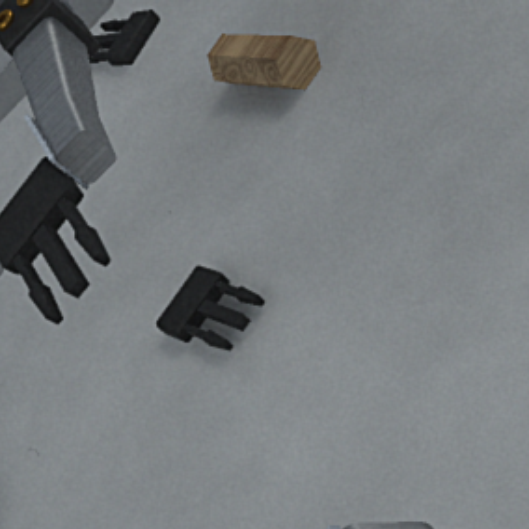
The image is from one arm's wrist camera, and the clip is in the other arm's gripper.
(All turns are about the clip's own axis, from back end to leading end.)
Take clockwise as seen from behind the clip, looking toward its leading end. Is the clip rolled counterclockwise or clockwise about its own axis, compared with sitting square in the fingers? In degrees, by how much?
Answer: Clockwise, 8°
